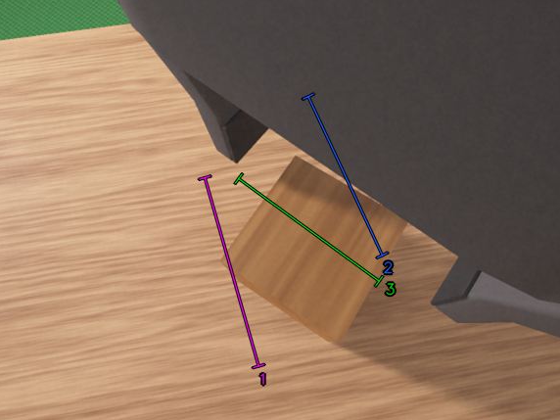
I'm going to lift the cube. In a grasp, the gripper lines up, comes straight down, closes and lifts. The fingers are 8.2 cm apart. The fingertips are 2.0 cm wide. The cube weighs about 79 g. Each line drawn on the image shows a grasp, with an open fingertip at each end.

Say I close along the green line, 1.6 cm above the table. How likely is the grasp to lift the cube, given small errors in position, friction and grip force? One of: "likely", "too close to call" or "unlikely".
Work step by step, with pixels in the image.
Open fingertips: (238, 178) and (379, 281)
Way in: clear.
The fingers overlap it by 3.5 cm from their tips.
Width at the pads: 5.2 cm
Once gripped, the pads press on it about 5° from head-on.
Weight: about 79 g
Center of mass: (312, 255), 1.0 cm horizontally from the middle of where it's gripped
The pads can hold that.
Answer: likely
